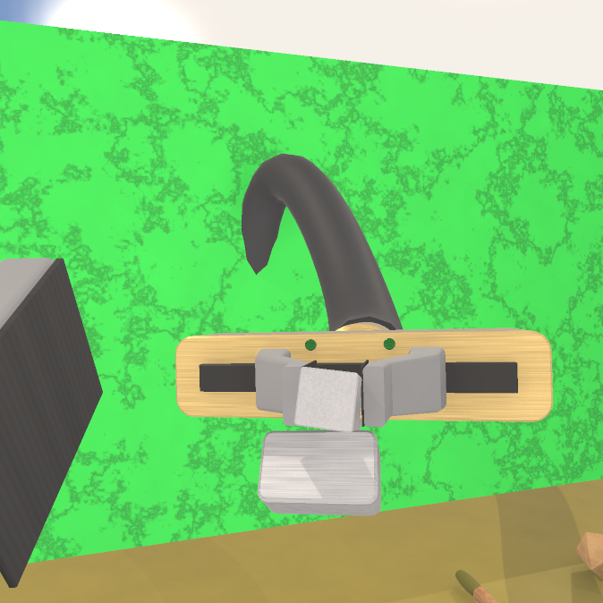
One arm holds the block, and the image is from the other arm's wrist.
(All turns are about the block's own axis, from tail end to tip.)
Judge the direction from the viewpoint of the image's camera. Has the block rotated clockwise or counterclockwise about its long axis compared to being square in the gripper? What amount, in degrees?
7° clockwise

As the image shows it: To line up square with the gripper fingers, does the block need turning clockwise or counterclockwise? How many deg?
7° counterclockwise

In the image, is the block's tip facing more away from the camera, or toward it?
Toward

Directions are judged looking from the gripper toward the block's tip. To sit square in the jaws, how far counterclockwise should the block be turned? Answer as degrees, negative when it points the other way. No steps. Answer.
-7
